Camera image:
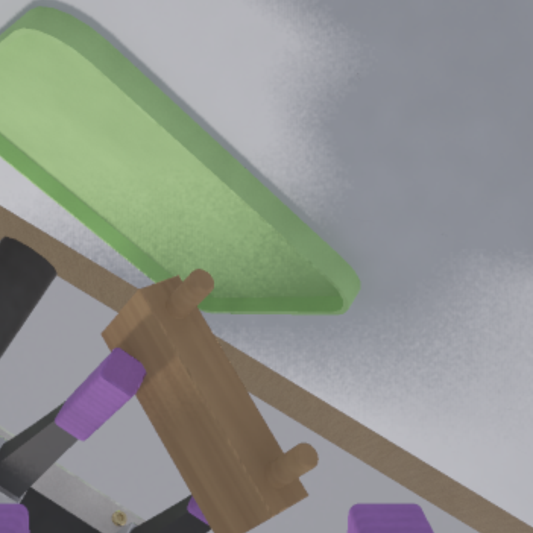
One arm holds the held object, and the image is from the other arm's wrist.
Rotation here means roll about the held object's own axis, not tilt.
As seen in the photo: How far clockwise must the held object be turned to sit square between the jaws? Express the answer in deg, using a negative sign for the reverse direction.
-31.7

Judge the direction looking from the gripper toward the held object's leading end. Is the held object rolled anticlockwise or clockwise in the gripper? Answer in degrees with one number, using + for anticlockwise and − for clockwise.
31.7

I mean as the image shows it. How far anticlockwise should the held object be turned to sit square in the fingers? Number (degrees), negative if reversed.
31.7

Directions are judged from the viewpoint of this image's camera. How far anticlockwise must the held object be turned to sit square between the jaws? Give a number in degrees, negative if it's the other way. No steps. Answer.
31.7
